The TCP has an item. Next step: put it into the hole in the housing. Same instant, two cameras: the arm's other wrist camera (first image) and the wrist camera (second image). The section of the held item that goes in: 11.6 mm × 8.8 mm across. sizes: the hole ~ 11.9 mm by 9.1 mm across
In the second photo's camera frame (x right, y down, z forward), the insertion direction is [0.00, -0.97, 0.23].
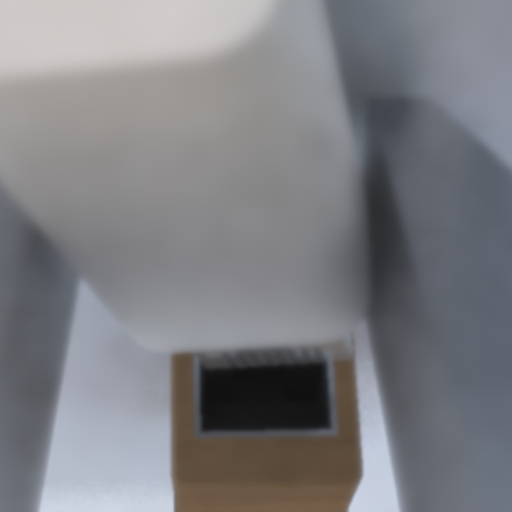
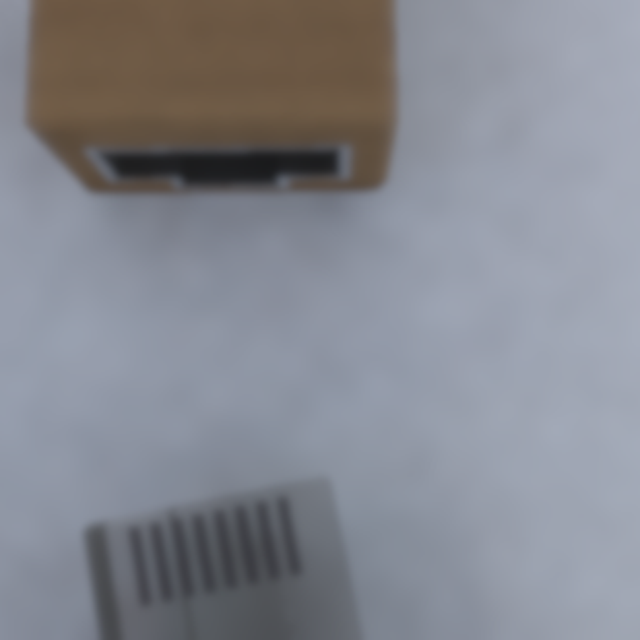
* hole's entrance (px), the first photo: [264, 393]
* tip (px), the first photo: [277, 324]
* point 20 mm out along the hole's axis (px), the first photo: [272, 318]
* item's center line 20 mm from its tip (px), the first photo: [231, 229]
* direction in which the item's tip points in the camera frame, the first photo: [0.19, 0.49, 0.85]
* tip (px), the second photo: [211, 499]
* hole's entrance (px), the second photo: [223, 163]
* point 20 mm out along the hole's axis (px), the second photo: [220, 576]
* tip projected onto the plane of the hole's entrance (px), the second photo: [213, 166]
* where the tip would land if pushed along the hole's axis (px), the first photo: [270, 384]
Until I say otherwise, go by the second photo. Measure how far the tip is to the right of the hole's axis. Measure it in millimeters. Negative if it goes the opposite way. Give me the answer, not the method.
-0.5
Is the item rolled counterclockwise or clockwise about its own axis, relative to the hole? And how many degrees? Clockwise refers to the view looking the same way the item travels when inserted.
1° clockwise
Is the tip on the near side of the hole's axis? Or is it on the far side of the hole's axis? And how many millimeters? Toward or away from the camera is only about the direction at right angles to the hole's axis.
0.8 mm to the far side
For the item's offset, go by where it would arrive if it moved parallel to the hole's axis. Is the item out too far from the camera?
Yes
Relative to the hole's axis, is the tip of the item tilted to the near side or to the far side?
far side
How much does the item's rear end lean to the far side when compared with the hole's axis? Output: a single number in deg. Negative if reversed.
-2
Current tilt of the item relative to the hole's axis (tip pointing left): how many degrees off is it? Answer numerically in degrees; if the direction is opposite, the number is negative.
+11
